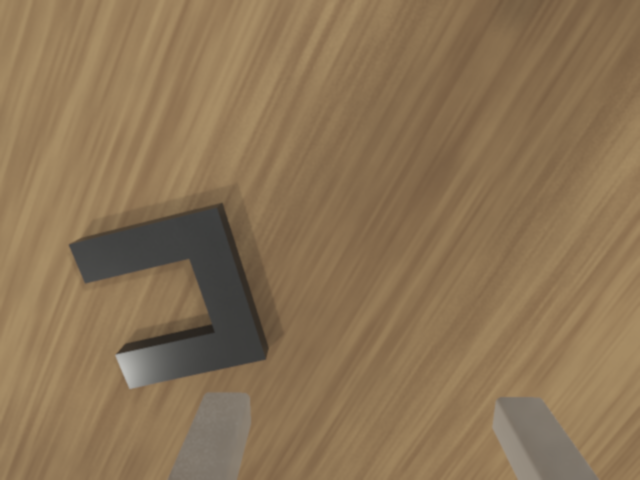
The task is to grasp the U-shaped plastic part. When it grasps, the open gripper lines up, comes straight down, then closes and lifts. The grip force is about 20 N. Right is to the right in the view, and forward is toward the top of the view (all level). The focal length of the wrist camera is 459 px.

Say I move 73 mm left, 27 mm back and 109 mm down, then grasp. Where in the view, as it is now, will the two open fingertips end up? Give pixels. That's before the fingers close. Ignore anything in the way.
(143, 310) and (261, 311)

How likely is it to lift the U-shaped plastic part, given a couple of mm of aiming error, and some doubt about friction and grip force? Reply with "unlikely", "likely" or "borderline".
likely

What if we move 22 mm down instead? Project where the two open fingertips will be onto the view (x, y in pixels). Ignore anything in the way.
(263, 360) and (467, 363)

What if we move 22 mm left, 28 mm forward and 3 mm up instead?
(141, 308) and (408, 311)

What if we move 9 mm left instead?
(213, 408) and (455, 412)

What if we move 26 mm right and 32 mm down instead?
(353, 342) and (544, 345)

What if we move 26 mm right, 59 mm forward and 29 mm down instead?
(357, 150) and (579, 151)

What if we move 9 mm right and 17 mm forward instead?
(286, 346) and (541, 349)
